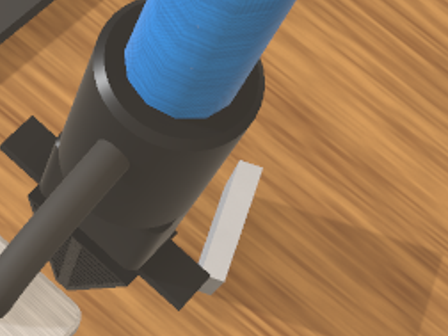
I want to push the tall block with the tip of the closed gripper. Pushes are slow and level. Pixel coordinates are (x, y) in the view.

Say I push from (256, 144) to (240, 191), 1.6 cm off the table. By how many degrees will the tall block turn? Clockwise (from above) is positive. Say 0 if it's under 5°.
0
